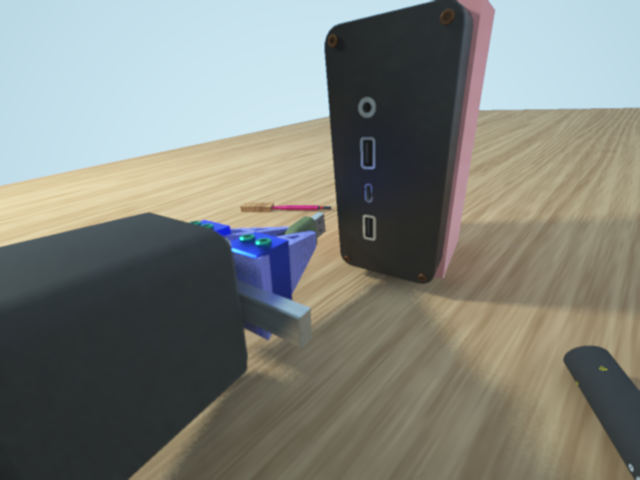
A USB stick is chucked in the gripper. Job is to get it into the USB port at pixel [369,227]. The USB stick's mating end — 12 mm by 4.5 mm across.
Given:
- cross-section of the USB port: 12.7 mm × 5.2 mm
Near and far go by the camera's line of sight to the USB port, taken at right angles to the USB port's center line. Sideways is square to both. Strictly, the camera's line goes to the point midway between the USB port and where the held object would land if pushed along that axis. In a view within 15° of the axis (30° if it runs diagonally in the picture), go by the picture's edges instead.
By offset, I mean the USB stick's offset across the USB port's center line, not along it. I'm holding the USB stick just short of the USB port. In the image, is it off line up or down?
up

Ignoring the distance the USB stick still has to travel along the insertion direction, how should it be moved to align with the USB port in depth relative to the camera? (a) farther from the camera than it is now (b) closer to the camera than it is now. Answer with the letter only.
b

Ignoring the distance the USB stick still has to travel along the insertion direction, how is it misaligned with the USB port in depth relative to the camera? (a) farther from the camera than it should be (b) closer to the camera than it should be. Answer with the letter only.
a
